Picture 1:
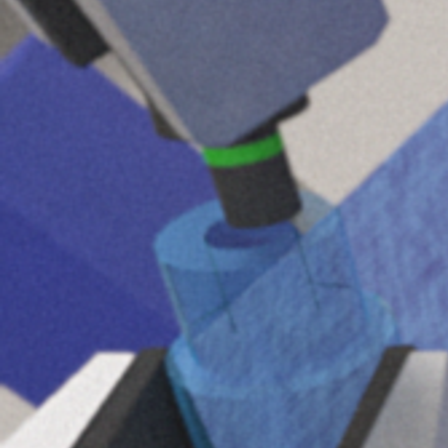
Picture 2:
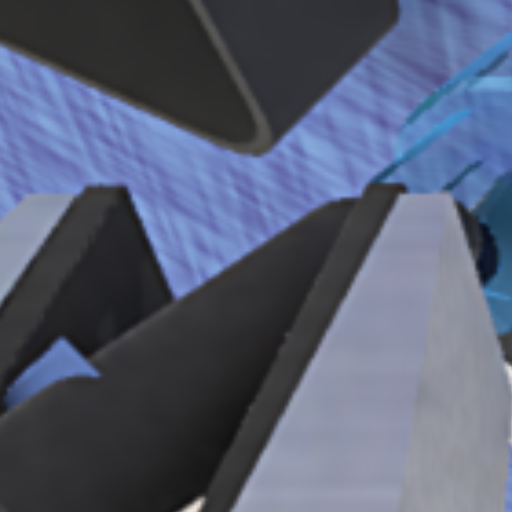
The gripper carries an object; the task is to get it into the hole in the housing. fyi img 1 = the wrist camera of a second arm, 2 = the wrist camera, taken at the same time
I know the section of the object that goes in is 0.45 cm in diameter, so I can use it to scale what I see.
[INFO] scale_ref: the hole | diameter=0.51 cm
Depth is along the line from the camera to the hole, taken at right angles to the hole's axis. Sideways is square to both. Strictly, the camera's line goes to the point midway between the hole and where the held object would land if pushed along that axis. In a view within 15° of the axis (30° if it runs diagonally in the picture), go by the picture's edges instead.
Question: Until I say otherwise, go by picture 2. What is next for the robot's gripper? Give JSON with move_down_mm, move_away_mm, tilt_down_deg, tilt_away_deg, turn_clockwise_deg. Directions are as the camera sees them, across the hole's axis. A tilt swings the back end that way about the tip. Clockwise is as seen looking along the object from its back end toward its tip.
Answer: {"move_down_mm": 0.9, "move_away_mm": 0.8, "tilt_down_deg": 6, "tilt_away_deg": -4, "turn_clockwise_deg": 0}
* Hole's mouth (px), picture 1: [248, 228]
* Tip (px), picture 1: [265, 216]
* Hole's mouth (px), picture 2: [450, 249]
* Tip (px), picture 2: [443, 232]
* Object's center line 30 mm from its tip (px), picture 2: [42, 497]
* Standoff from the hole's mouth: 0.4 mm
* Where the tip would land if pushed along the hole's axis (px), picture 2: [446, 228]
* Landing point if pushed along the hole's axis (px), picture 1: [267, 221]
